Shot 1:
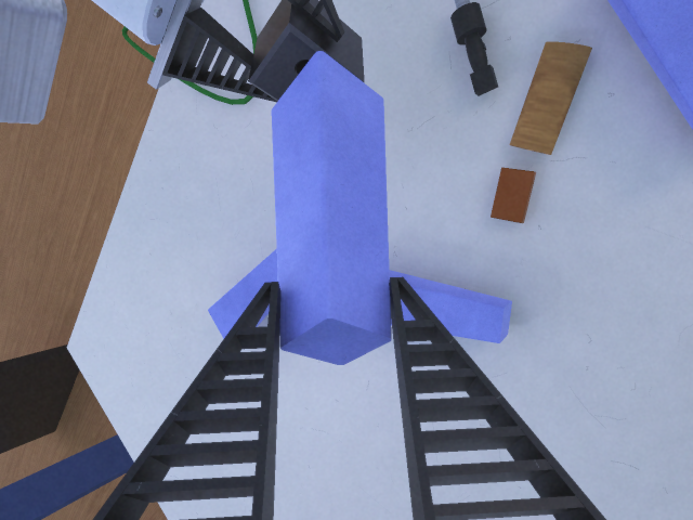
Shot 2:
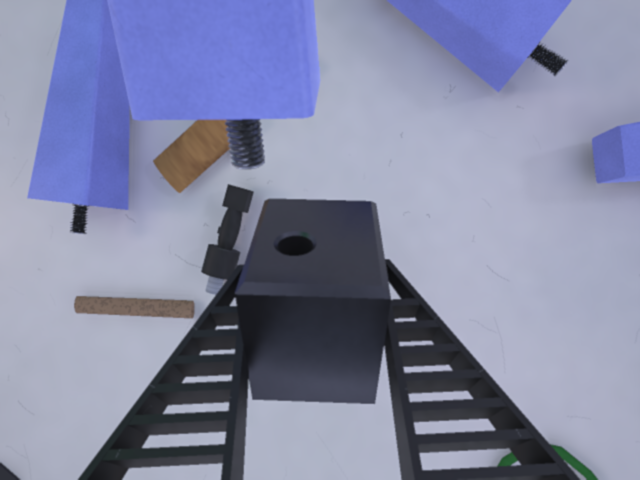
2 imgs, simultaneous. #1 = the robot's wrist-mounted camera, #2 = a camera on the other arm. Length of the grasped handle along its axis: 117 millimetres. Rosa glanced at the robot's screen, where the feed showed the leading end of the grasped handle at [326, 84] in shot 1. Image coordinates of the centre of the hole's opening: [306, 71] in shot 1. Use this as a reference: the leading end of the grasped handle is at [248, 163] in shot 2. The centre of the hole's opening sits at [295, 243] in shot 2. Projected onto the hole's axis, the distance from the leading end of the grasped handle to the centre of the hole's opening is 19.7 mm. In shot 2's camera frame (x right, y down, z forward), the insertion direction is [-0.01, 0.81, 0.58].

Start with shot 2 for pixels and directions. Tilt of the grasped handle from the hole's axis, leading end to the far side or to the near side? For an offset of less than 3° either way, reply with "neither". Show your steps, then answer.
If it were straight, the grasped handle would be seen about 66° from end-on
It's seen about 68° from end-on
Its rear end leans 68 - 66 = 2° to the far side, so its leading end points to the near side
So: neither

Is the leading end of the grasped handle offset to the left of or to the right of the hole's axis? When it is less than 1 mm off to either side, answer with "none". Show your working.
Leading end at [248, 163], hole at [295, 243]
Gap along the axis ≈ 19.7 mm
Pushed straight in, it lands at [256, 233]
Its miss has a component of 38.0 px left
Scale that way ≈ 3.9 px/mm
Offset = 38.0 / 3.9 = 9.7 mm
So: Left

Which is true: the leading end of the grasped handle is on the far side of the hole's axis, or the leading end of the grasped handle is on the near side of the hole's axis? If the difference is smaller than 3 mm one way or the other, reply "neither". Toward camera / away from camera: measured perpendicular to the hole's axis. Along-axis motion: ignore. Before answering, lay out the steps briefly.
Shot 2: leading end at [248, 163], hole at [295, 243]
Shot 1: leading end at [326, 84], hole at [306, 71]
Let g be the gap along the axis, d the offset away from shot 2's camera, and s the offset to the right in shot 2
s ≈ -9.7 mm
In shot 2 it looks 19.0 mm out along the axis: 0.81 g + 0.58 d + 0.04 s = 19.0
In shot 1 it looks 8.8 mm across the axis (right is positive): 0.93 d - 0.36 s = 8.8
Solving: g = 19.8 mm, d = 5.7 mm
So: Far side

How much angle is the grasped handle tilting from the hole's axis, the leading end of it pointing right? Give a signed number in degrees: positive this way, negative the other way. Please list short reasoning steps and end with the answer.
Leading end at [248, 163]
20 mm back along its center line: [236, 71]
If it were straight, that would be at [238, 71]
The difference has a component of 2.8 px left
At about 4.99 px/mm, that's 2.8 / 4.99 = 0.6 mm
Its rear end leans asin(0.6 / 20) = 2° that way, so its leading end points right
So: 2
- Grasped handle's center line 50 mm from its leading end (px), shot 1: [329, 166]
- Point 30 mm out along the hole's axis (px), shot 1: [303, 112]
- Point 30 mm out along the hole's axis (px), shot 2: [290, 126]
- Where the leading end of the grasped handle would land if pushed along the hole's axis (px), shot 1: [327, 59]

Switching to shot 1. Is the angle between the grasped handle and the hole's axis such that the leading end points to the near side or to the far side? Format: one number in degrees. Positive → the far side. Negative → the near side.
1
